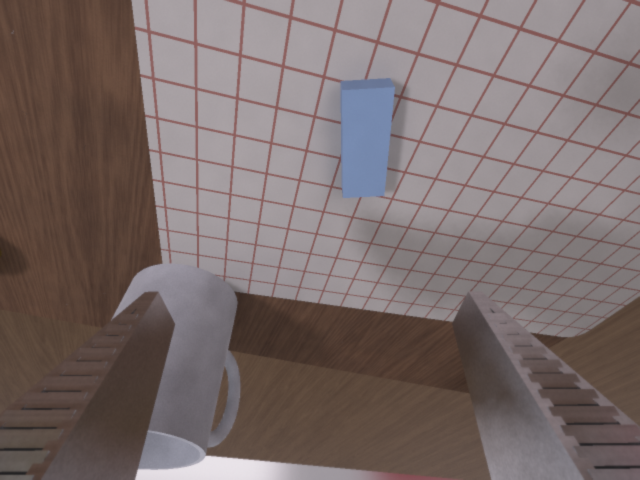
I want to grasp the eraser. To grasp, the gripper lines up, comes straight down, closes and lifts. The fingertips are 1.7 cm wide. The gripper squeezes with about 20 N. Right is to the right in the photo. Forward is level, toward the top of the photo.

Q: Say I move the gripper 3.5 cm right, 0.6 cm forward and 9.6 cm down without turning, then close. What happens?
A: It's held firmly, and lifts cleanly.

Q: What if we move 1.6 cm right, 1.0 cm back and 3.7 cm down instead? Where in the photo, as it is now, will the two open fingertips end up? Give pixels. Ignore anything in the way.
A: [240, 249] and [461, 249]

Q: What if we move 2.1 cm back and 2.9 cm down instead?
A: [204, 281] and [424, 281]

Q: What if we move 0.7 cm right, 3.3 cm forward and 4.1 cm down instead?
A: [198, 152] and [469, 153]

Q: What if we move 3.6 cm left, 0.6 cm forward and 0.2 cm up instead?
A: [38, 304] and [350, 303]

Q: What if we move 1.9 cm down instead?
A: [184, 265] and [443, 265]

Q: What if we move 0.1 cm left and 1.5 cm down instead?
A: [177, 274] and [443, 274]

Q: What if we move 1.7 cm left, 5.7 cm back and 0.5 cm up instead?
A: [164, 397] and [385, 395]
